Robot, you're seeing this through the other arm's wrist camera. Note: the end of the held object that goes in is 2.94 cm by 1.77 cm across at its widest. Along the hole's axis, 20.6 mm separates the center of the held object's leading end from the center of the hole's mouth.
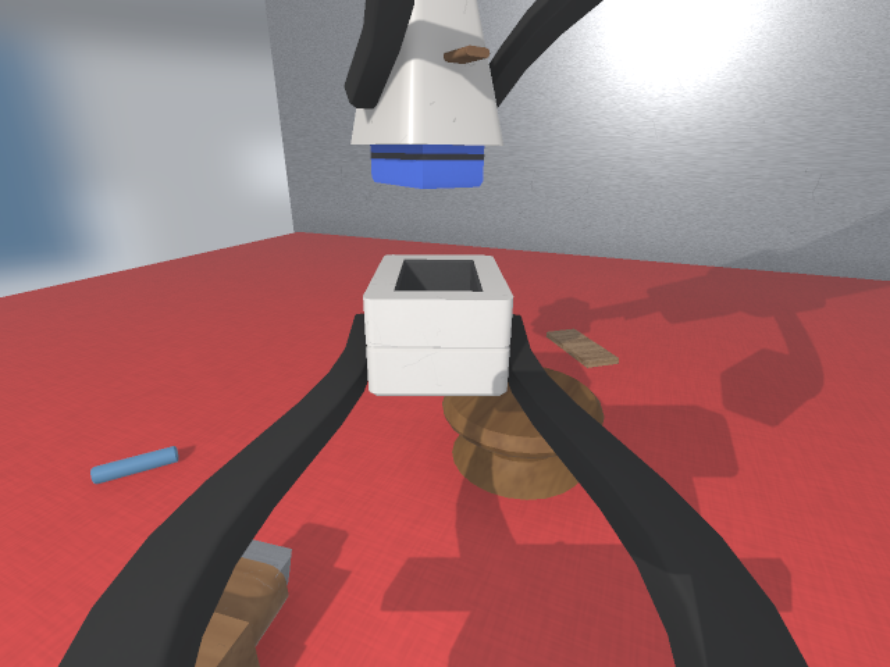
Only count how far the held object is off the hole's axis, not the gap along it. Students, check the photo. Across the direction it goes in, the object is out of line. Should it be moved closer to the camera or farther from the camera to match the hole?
Closer
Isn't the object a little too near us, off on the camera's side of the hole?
No
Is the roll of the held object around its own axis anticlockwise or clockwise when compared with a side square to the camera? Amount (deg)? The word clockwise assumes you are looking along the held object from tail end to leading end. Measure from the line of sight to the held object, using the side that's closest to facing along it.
anticlockwise, 30°
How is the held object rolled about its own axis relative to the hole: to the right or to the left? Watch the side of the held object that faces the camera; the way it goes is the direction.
right
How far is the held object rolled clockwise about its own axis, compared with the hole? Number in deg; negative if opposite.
-32
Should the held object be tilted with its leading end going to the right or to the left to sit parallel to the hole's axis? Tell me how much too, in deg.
0°
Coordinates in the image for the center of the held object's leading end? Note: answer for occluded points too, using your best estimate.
(424, 184)
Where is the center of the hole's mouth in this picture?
(438, 273)
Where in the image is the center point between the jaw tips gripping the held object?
(422, 106)
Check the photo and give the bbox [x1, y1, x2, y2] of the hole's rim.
[397, 259, 479, 290]
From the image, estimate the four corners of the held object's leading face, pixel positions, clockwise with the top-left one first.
(374, 182), (425, 180), (479, 186), (422, 189)
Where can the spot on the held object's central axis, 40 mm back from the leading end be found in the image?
(423, 8)
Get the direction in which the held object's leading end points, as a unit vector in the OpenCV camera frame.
[-0.01, 0.93, 0.38]
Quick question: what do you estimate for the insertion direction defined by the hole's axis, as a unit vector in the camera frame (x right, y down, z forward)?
[-0.01, 0.93, 0.38]
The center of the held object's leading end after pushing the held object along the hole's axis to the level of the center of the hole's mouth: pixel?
(424, 258)
